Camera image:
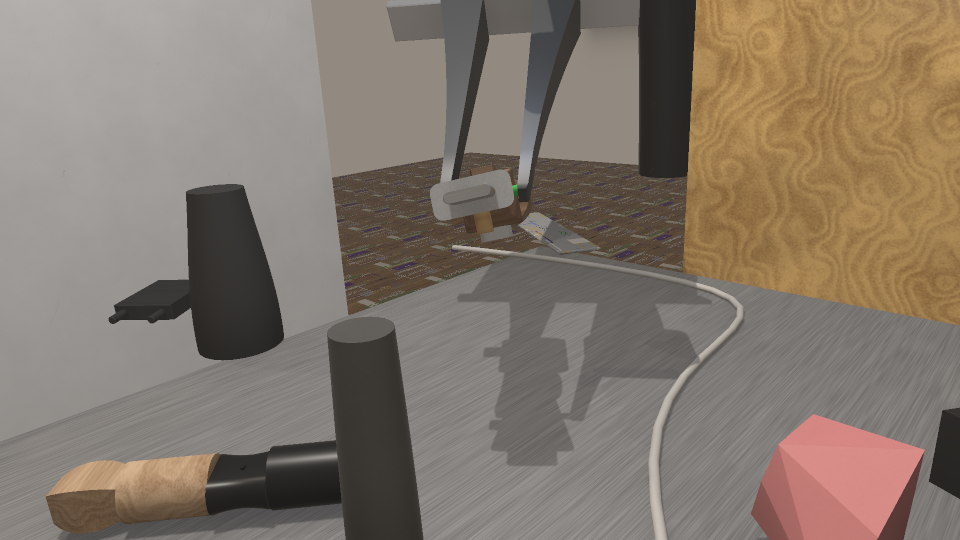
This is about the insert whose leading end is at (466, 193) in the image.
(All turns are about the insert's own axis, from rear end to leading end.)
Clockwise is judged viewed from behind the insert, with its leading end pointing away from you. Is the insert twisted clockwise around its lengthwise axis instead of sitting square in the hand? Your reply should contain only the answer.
Yes
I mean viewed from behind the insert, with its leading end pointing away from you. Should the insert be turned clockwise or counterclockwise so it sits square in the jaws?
Counterclockwise
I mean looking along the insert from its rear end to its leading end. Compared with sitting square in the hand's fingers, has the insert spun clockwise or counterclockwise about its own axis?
Clockwise
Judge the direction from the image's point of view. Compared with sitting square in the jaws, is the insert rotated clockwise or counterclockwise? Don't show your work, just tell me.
Counterclockwise
